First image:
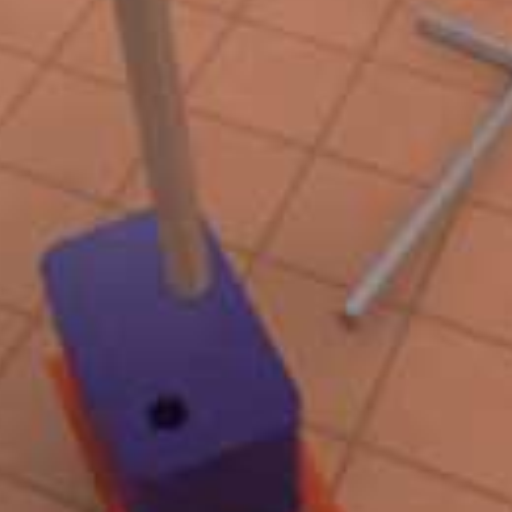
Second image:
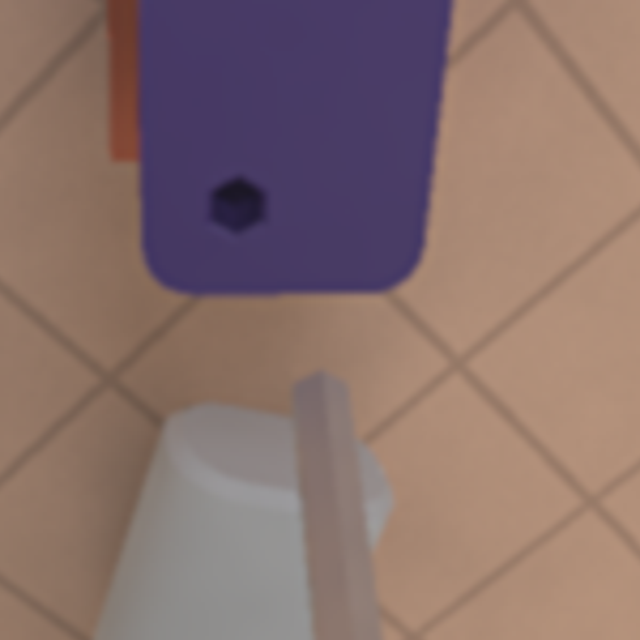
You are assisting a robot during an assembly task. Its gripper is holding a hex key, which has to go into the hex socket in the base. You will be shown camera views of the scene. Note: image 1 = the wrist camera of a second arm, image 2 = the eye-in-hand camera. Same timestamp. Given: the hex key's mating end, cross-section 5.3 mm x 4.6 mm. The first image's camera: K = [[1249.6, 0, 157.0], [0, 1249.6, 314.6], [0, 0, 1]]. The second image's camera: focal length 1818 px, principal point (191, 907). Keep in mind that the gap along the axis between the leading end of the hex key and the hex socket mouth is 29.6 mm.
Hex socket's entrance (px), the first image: (168, 413)
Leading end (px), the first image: (190, 283)
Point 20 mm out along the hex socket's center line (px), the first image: (153, 334)
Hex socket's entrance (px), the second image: (237, 208)
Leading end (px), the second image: (319, 395)
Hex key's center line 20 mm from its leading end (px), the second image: (335, 537)
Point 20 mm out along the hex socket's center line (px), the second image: (249, 321)
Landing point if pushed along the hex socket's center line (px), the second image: (293, 222)
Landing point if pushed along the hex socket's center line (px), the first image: (207, 406)

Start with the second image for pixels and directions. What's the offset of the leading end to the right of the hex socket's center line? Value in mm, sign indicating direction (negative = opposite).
+5.1

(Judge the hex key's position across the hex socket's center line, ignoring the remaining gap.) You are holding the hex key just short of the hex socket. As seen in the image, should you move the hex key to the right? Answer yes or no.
No
